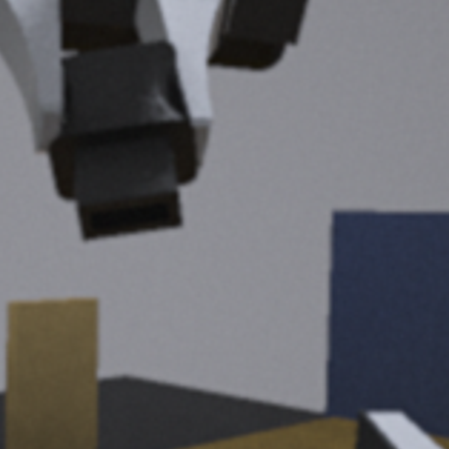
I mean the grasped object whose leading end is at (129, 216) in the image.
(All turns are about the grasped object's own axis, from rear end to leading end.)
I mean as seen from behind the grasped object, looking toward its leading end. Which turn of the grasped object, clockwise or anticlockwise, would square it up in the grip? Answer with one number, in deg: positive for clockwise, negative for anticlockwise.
-16
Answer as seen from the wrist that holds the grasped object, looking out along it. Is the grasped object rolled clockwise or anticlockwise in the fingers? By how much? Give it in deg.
16° clockwise
